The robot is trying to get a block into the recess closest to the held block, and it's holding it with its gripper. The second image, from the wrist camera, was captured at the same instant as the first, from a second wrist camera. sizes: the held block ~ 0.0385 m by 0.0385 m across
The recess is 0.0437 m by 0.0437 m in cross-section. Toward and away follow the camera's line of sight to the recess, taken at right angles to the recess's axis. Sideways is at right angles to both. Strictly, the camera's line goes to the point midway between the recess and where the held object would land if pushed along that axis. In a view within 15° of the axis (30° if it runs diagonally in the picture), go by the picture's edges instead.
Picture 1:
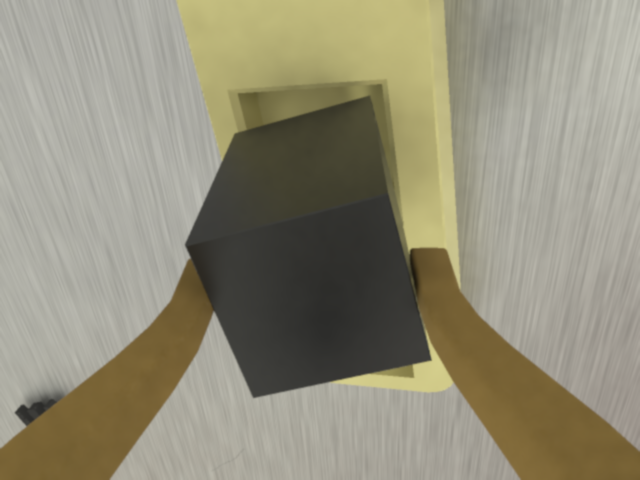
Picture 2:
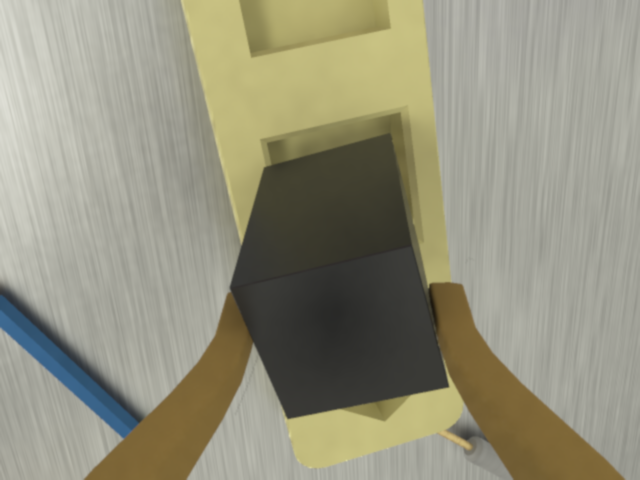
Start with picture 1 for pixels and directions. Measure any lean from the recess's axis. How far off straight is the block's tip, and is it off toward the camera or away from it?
14°, away from the camera
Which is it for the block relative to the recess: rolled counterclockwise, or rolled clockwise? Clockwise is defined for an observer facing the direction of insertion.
counterclockwise
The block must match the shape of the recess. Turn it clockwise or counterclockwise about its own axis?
clockwise
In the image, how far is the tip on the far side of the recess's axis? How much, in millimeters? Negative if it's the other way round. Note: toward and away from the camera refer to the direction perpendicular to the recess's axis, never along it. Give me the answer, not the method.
-2.3
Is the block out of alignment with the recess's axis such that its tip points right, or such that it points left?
left
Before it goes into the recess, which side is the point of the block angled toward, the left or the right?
It's angled toward the left.
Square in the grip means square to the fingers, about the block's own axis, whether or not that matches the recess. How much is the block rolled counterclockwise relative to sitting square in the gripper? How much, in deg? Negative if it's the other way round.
13
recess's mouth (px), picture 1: [318, 160]
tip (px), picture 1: [320, 177]
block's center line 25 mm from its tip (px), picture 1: [318, 215]
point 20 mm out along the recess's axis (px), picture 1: [297, 194]
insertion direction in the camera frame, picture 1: [0.28, -0.57, 0.77]
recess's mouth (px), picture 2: [347, 194]
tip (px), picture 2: [343, 206]
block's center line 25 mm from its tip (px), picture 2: [343, 247]
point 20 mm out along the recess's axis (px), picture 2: [365, 213]
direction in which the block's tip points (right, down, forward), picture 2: [0.03, -0.49, 0.87]
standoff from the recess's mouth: 10.4 mm
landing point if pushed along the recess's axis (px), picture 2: [335, 197]
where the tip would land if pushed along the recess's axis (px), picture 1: [330, 160]
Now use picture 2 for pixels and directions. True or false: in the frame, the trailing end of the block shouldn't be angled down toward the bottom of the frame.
True
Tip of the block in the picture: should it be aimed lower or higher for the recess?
lower
